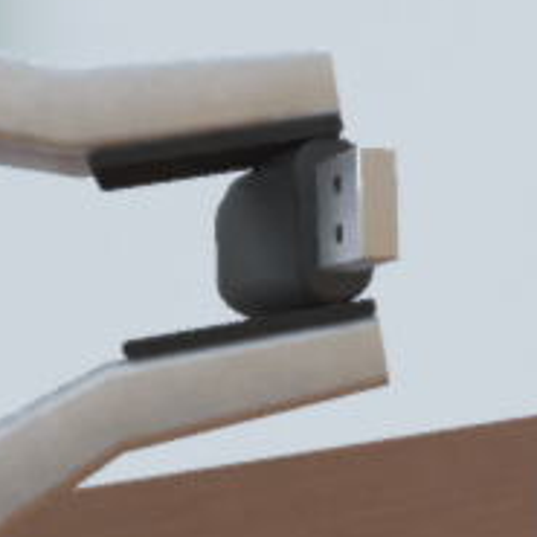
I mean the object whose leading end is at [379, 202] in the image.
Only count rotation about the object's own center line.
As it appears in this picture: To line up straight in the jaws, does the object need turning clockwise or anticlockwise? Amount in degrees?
9.2° anticlockwise
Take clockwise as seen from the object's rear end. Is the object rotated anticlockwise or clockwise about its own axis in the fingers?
anticlockwise
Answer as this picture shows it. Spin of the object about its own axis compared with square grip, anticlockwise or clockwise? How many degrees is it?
9.2° clockwise
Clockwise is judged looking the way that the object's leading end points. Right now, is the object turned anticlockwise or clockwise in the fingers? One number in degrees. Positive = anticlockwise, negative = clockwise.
+9.2
